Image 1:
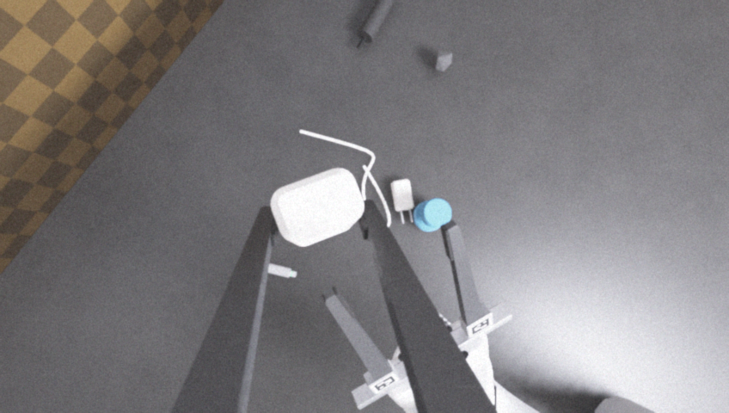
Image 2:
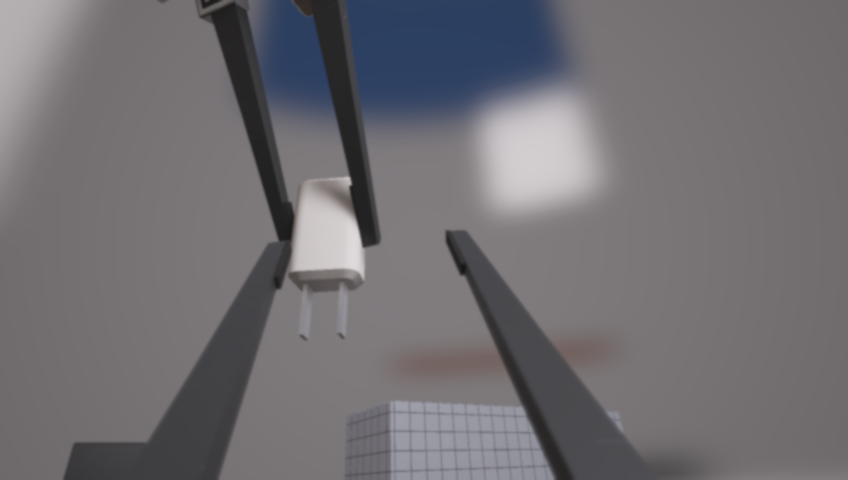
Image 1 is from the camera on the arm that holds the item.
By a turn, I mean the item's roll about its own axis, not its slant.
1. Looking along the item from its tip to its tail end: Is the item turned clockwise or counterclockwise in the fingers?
clockwise
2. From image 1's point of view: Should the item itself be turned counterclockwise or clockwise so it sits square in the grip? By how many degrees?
clockwise, 17 deg
